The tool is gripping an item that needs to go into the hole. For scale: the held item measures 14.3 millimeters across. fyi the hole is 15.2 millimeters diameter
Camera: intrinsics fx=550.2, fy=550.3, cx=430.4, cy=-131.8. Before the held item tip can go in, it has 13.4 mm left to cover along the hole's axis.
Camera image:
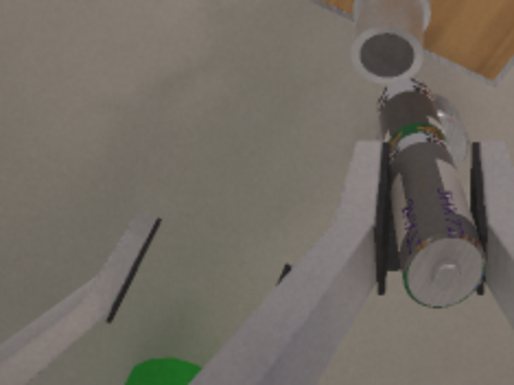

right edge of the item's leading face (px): (432,102)
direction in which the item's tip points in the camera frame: [-0.18, -0.15, 0.97]
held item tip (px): (405,103)
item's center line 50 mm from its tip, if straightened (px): (392,326)
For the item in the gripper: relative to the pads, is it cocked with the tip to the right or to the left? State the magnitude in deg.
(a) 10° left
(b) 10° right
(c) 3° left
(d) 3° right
a
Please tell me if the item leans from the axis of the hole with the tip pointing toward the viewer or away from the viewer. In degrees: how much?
away, 13°
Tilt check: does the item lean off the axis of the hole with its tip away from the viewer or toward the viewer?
away
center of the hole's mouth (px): (387,55)
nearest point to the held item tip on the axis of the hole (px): (383,92)
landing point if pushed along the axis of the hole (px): (407,66)
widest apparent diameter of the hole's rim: 55 px
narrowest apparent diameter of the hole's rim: 44 px
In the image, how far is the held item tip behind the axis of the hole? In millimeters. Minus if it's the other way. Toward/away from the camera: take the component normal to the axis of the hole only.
3.2
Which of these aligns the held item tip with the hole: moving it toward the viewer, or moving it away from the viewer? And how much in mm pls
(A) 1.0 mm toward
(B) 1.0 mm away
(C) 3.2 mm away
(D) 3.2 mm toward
D
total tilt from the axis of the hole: 16°
